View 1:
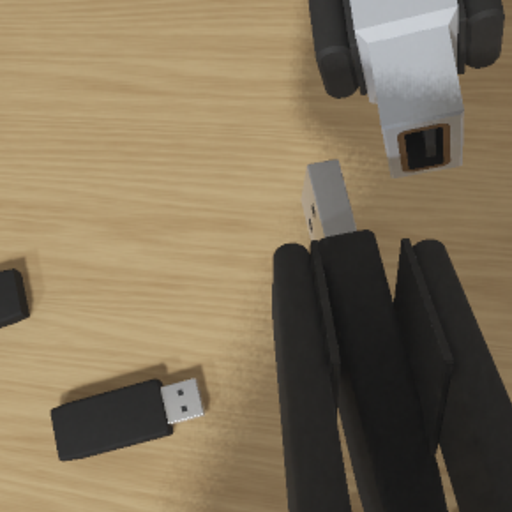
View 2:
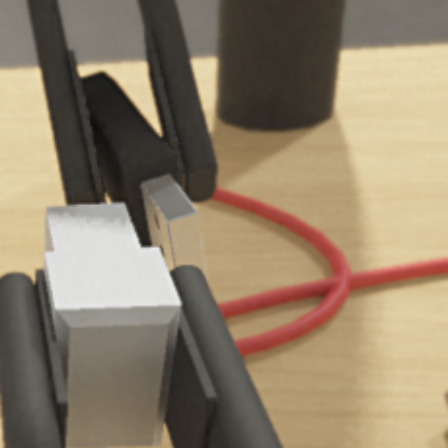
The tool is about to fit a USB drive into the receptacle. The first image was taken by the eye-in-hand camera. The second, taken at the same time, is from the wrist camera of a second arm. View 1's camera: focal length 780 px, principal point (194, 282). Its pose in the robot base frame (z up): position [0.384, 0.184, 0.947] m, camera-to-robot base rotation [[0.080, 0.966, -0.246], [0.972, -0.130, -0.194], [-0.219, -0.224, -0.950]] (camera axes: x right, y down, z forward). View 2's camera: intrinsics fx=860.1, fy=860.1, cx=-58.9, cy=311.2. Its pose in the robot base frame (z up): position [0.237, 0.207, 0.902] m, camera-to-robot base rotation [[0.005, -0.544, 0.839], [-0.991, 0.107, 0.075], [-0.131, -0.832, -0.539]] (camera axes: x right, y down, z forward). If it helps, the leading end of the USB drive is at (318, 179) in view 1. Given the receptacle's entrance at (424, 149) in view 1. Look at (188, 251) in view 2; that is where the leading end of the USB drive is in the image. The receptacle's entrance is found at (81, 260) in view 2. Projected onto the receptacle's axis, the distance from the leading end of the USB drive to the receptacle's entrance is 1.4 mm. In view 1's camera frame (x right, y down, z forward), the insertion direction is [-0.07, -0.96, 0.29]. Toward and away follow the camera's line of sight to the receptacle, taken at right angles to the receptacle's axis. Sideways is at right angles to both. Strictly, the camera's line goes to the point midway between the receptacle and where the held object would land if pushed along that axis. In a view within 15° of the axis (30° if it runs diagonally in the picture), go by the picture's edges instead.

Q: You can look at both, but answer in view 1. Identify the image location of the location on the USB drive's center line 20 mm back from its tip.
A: (351, 309)
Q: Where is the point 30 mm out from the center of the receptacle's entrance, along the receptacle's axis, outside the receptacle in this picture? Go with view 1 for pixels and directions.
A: (460, 360)
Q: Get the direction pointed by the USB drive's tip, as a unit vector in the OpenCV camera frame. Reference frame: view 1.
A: [-0.18, -0.93, 0.32]
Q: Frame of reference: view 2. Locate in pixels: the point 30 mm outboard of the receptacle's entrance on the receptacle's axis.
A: (57, 165)
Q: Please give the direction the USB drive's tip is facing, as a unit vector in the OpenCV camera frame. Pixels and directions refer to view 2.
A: [0.11, 0.57, -0.81]
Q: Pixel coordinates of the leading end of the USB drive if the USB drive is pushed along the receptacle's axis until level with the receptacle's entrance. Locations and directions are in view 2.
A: (190, 257)
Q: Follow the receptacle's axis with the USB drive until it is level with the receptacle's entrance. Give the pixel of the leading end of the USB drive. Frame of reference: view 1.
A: (317, 170)
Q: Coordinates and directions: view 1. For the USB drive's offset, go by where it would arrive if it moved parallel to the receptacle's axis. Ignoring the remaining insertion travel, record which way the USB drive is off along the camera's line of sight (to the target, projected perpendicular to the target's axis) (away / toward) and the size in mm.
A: Away, 0.8 mm
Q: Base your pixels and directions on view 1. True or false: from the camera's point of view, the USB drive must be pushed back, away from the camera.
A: False
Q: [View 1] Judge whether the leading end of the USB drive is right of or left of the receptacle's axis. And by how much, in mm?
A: 15.2 mm left
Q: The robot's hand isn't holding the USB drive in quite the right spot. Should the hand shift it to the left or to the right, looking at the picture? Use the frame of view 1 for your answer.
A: It should shift it to the right.
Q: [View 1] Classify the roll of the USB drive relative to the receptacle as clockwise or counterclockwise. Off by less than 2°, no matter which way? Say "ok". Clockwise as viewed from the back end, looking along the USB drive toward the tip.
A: Clockwise
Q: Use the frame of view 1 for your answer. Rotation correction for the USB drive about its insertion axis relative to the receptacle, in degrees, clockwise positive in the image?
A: -14.4
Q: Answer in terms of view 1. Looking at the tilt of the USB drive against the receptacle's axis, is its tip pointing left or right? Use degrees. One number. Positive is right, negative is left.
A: -6.5
